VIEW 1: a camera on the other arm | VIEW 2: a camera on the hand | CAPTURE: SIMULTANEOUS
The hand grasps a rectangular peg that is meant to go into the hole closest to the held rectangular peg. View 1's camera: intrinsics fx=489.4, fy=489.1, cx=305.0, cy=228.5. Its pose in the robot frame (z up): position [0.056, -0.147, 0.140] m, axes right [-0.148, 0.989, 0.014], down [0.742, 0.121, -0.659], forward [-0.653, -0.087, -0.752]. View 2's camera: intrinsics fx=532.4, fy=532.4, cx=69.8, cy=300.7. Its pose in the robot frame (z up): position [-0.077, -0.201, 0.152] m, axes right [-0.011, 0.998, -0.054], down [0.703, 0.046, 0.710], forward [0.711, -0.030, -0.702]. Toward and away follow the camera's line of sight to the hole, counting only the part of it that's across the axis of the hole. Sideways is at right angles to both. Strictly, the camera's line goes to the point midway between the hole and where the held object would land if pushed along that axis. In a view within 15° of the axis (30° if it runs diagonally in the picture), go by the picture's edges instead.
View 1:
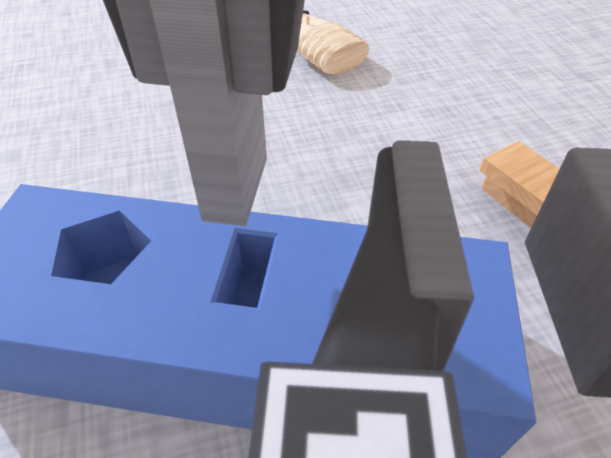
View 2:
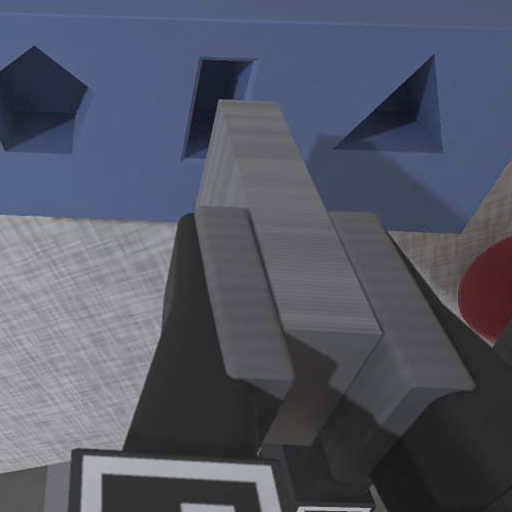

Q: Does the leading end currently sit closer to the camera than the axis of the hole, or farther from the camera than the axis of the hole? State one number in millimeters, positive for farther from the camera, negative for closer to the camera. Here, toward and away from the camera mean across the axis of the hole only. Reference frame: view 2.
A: -3.8
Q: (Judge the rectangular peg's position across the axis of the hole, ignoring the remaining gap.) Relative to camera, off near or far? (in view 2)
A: Near
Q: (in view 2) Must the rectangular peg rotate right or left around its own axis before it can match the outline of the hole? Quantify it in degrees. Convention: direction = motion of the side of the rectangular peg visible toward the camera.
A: 0°
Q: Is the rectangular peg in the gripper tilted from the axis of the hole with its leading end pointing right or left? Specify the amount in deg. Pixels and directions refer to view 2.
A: Right, 1°
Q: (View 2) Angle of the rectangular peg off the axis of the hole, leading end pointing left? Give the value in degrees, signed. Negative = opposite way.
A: -1
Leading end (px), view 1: [236, 188]
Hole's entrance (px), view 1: [246, 266]
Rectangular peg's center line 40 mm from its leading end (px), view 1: [212, 22]
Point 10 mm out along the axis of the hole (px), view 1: [243, 242]
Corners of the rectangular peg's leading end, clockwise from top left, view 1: [227, 155], [267, 158], [246, 226], [201, 221]
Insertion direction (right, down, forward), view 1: [-0.01, 0.66, 0.75]
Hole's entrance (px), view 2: [217, 115]
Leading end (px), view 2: [232, 158]
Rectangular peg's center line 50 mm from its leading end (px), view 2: [290, 365]
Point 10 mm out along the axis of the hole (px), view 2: [223, 136]
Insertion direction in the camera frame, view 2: [0.05, -0.71, 0.70]
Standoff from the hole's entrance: 25.4 mm
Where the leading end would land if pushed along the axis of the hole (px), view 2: [214, 99]
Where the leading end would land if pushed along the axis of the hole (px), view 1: [244, 255]
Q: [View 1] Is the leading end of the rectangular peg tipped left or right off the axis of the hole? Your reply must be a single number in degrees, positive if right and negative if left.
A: 1
